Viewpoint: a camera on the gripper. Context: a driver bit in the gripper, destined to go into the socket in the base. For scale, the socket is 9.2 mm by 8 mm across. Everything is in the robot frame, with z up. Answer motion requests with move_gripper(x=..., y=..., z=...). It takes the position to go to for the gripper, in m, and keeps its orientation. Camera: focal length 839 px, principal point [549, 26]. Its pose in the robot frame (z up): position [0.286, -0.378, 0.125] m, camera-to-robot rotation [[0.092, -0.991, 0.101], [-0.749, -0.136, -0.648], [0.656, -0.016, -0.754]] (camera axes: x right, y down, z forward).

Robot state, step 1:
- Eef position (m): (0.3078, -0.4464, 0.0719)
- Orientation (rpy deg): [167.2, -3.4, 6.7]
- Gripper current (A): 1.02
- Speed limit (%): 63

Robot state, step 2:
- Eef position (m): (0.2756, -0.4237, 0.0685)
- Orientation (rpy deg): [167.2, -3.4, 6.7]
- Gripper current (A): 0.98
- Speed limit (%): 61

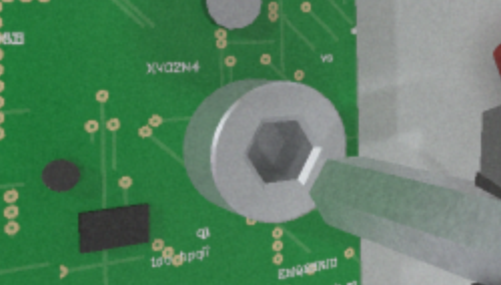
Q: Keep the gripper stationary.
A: move_gripper(x=0.2756, y=-0.4237, z=0.0685)

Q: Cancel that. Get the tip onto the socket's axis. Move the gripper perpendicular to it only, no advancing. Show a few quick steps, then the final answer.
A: Now at (0.2756, -0.4237, 0.0685)
Move by (0.0024, -0.0011, 0.0000)
x: 0.2756 + 0.0024 = 0.2780
y: -0.4237 - 0.0011 = -0.4248
z: 0.0685 + 0.0000 = 0.0685
=> move_gripper(x=0.2780, y=-0.4248, z=0.0685)

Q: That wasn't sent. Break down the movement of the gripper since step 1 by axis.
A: (-0.0322, 0.0227, -0.0034)

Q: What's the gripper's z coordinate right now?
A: 0.0685 m
